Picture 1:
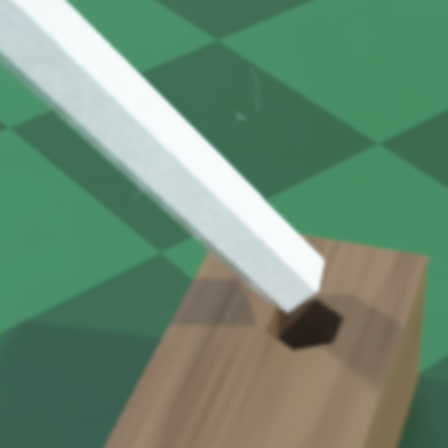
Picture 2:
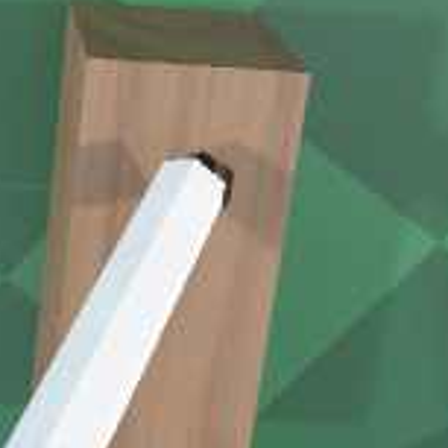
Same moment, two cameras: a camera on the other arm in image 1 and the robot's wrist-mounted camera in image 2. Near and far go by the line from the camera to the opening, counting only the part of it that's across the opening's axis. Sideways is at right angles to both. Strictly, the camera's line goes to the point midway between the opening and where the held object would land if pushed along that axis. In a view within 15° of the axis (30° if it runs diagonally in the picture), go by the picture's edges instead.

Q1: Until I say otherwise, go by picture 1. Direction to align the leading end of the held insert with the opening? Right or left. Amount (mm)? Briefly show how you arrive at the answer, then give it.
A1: Leading end at [294, 280], opening at [304, 323]
Gap along the axis ≈ 4.7 mm
Pushed straight in, it lands at [295, 307]
Its miss has a component of 9.2 px left
Scale that way ≈ 7.37 px/mm
Offset = 9.2 / 7.37 = 1.2 mm
Answer: Right, 1.2 mm

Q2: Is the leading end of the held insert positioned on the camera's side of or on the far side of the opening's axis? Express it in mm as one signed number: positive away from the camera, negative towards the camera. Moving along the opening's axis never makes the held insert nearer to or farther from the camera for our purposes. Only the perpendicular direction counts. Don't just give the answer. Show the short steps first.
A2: Picture 1: leading end at [294, 280], opening at [304, 323]
Picture 2: leading end at [192, 184], opening at [197, 186]
Let g be the gap along the axis, d the offset away from picture 1's camera, and s the offset to the right in picture 1
s ≈ -1.2 mm
In picture 1 it looks 5.7 mm out along the axis: 0.75 g + 0.66 d = 5.7
In picture 2 it looks -0.6 mm out along the axis: 0.51 g - 0.84 d + 0.17 s = -0.6
Solving: g = 4.7 mm, d = 3.3 mm
Answer: 3.3

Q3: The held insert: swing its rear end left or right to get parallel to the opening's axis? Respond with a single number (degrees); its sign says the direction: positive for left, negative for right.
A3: -33

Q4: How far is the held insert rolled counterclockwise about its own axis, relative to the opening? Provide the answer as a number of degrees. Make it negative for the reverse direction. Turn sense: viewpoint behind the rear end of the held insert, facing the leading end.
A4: 0

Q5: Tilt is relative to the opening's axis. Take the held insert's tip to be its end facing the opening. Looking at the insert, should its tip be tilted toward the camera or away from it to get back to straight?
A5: toward

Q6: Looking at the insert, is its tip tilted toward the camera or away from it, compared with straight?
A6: away
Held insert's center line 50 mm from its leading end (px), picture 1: [25, 26]
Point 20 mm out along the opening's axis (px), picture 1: [302, 200]
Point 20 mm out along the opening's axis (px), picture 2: [233, 265]
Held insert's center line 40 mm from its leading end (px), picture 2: [71, 418]
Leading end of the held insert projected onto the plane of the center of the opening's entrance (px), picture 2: [185, 168]
